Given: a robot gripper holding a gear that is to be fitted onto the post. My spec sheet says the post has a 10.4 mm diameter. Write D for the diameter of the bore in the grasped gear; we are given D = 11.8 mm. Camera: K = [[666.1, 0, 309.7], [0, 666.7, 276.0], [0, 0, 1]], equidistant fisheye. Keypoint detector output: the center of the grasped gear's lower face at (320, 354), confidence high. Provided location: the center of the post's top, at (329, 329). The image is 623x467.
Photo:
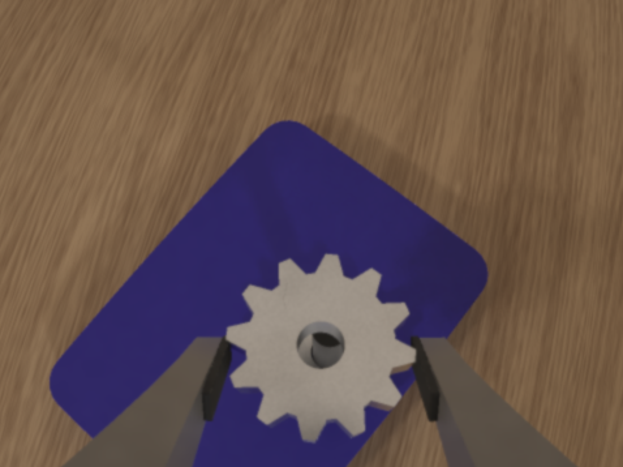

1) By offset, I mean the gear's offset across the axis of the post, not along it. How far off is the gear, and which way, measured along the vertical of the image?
9.0 mm toward the bottom

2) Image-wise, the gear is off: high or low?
Low

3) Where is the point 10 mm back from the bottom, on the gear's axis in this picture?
(320, 347)

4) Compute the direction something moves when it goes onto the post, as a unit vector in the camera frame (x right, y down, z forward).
[0.02, 0.28, 0.96]

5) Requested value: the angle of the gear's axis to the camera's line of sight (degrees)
10

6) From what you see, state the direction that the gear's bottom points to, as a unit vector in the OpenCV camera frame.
[0.02, 0.28, 0.96]

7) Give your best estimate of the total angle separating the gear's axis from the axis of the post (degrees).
0

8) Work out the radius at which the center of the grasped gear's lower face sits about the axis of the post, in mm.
9.4
